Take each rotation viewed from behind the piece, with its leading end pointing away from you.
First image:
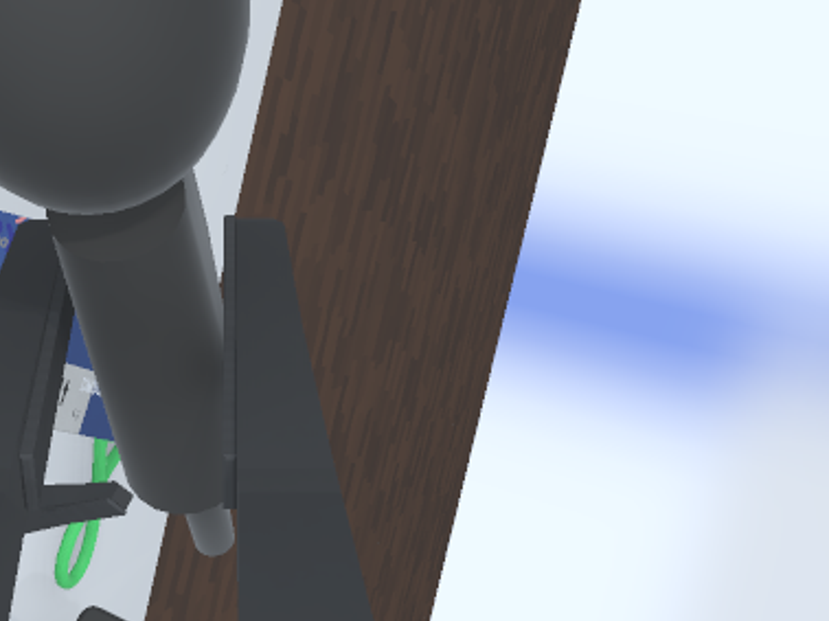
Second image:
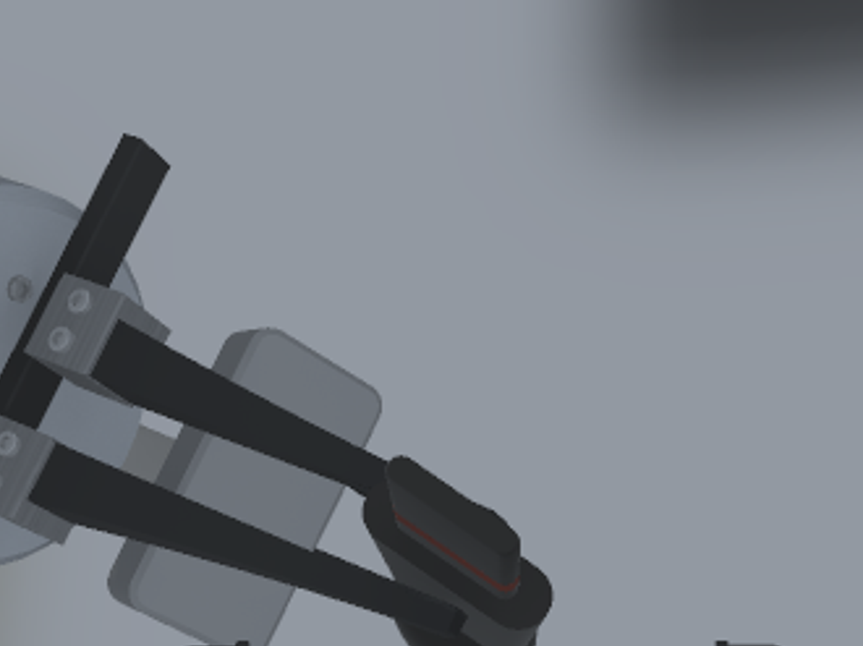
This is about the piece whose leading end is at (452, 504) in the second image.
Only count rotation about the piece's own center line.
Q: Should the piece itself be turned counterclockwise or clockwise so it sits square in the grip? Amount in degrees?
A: Clockwise, 10 deg

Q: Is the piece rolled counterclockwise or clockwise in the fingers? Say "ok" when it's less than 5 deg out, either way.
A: Counterclockwise
